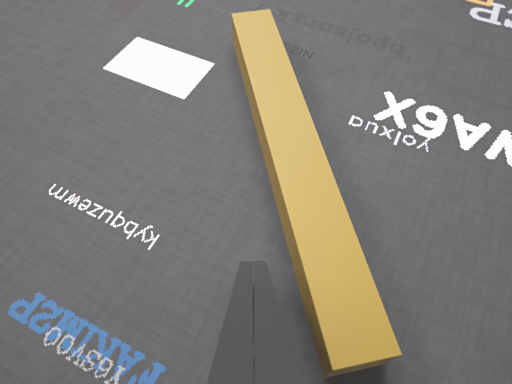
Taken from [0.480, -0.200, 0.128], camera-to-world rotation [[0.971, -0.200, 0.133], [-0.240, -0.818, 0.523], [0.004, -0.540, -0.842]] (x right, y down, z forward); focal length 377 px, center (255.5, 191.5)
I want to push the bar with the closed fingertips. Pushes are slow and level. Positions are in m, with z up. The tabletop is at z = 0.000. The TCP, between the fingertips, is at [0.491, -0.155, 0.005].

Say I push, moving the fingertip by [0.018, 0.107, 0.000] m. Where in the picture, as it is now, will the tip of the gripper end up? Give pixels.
[237, 64]

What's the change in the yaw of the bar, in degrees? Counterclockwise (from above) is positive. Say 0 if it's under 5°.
0

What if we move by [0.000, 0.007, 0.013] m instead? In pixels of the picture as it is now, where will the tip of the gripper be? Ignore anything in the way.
[247, 237]

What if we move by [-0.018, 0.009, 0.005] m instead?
[194, 254]

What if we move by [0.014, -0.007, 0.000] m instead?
[298, 281]

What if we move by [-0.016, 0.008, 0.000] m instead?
[203, 262]

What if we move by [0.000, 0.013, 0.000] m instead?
[245, 240]

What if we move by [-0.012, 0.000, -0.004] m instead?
[220, 284]
